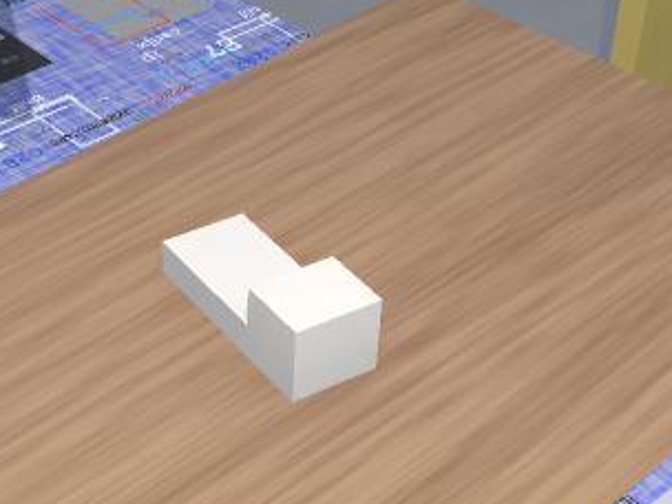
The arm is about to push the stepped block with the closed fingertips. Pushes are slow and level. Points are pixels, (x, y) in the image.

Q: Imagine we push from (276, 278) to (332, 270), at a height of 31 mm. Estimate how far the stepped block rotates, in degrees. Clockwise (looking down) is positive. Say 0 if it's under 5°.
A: 0
